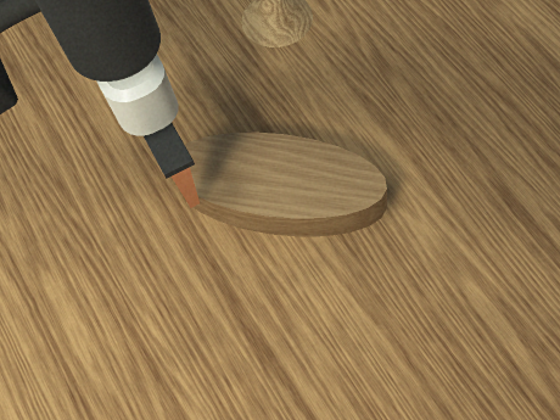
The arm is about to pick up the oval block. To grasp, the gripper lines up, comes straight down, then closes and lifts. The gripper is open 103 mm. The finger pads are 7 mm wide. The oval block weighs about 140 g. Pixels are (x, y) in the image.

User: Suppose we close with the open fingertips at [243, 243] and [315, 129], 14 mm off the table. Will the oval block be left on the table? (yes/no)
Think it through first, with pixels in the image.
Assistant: Way in: clear.
The fingers overlap it by 16 mm from their tips.
Width at the pads: 69 mm
Once gripped, the pads press on it about 15° from head-on.
Weight: about 140 g
Center of mass: [278, 184], 1 mm horizontally from the middle of where it's gripped
The pads can hold that.
Answer: no
